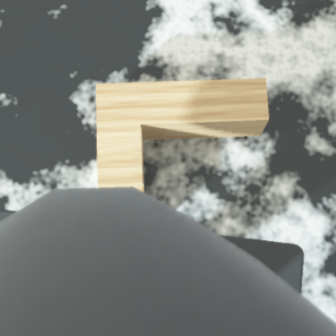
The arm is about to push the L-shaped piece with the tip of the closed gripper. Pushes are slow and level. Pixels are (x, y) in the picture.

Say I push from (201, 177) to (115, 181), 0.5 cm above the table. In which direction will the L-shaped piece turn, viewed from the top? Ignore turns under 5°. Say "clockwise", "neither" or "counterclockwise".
clockwise
